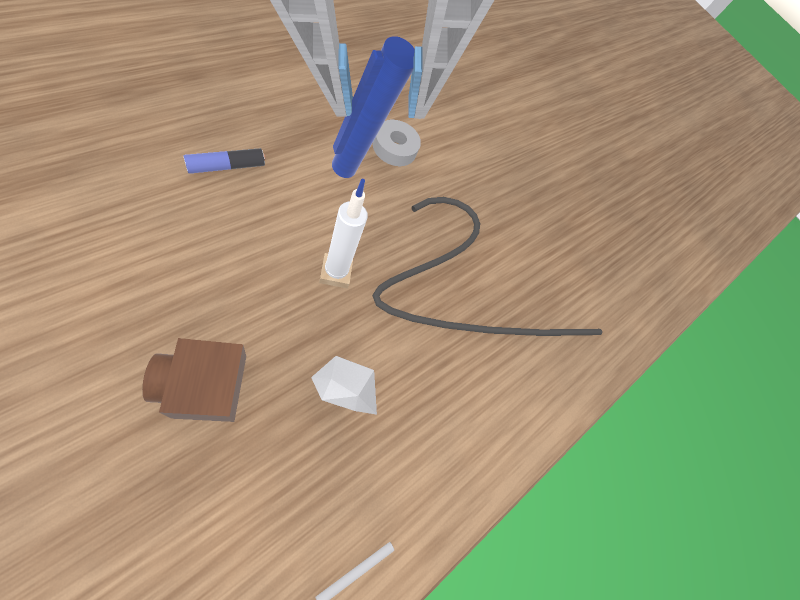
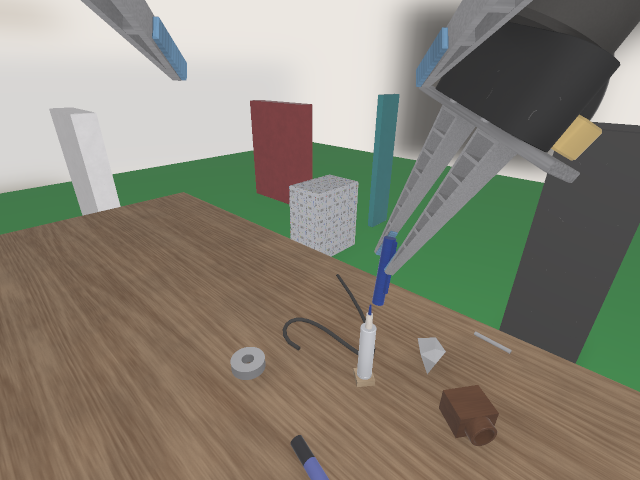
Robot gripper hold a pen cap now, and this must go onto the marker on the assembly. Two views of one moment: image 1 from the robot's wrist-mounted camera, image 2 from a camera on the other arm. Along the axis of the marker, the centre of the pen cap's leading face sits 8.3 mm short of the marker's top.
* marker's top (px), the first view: (362, 180)
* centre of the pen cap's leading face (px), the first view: (343, 167)
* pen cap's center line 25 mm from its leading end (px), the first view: (364, 126)
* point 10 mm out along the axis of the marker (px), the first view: (367, 163)
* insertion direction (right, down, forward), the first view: [-0.27, 0.38, 0.88]
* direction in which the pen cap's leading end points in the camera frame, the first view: [-0.39, 0.23, 0.89]
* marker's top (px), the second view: (370, 305)
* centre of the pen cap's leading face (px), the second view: (377, 303)
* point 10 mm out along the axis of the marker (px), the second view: (371, 295)
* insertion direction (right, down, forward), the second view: [-0.01, 0.90, 0.44]
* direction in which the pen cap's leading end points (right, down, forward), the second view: [-0.12, 0.95, 0.29]
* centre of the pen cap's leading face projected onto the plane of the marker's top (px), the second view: (376, 311)
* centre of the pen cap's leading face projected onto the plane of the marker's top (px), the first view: (340, 181)

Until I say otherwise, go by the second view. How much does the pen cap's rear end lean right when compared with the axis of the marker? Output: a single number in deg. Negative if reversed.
+4.4

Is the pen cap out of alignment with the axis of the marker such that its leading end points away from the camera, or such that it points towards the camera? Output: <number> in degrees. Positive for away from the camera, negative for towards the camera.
-9.9

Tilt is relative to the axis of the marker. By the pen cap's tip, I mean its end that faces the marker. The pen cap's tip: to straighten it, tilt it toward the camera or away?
Away, by 9.9°.

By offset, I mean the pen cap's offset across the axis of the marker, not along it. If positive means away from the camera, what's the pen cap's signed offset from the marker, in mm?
-7.2 mm
